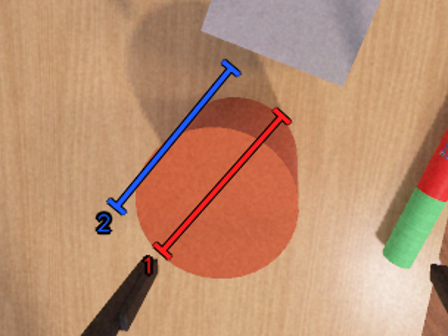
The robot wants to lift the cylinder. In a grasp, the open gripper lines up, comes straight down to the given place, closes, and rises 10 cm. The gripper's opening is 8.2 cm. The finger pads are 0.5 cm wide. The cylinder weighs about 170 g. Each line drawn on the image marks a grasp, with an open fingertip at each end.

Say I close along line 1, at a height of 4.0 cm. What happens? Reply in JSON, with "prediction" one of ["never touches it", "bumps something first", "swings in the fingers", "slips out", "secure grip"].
{"prediction": "secure grip"}
